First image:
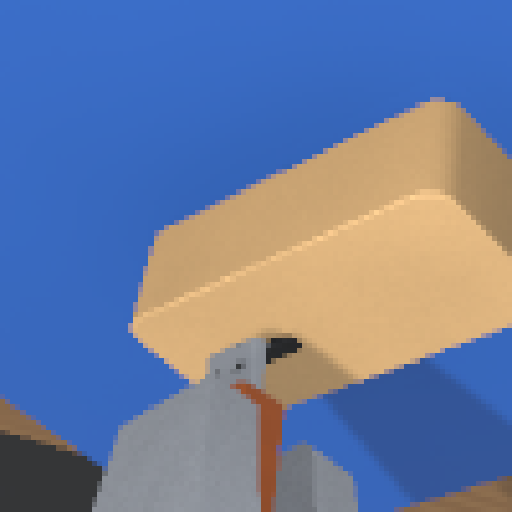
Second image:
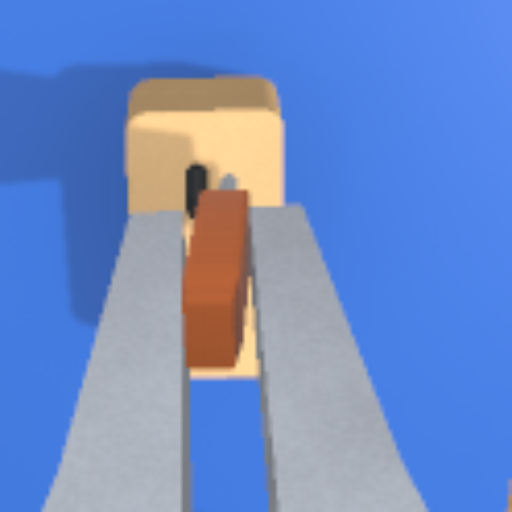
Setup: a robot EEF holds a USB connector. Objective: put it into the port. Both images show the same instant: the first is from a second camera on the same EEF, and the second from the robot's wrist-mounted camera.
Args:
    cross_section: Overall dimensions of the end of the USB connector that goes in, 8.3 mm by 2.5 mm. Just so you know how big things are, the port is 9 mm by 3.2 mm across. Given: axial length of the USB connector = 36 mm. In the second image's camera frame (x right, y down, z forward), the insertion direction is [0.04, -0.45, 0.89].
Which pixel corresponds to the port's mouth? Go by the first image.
(268, 351)
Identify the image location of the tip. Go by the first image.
(237, 350)
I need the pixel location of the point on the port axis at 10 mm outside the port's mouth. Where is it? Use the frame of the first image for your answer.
(255, 424)
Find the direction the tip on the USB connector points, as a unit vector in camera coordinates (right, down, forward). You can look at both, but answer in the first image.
[0.08, -0.81, 0.58]
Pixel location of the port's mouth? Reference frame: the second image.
(197, 191)
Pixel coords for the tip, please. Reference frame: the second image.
(229, 200)
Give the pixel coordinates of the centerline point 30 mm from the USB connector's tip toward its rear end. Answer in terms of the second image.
(213, 309)
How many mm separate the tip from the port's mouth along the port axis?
2.9 mm
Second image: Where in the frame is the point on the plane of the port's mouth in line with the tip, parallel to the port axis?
(229, 191)
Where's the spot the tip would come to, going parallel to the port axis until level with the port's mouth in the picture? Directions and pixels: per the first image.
(242, 330)
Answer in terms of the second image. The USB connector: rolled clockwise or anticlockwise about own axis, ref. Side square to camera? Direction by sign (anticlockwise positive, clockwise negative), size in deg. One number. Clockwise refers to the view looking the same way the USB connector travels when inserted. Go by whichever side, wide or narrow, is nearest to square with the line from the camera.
10
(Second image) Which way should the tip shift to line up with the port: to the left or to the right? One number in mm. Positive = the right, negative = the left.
-4.6
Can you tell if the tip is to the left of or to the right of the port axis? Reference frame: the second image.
right
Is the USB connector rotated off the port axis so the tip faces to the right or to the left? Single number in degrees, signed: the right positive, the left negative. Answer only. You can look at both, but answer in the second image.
6
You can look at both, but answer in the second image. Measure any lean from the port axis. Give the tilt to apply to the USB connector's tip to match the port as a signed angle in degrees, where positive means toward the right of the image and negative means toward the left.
-6°
